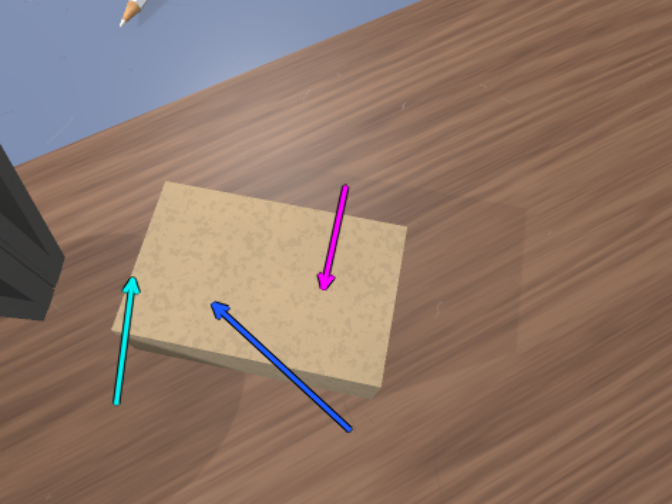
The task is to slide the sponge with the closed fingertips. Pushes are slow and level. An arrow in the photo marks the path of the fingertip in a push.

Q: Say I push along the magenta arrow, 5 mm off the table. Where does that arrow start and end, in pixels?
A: From (345, 187) to (323, 287)

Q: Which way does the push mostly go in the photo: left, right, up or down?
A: down

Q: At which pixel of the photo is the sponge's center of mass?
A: (267, 289)

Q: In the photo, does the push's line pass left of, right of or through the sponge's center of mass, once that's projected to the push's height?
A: Right of it

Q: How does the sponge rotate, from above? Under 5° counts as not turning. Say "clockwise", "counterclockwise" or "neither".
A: clockwise
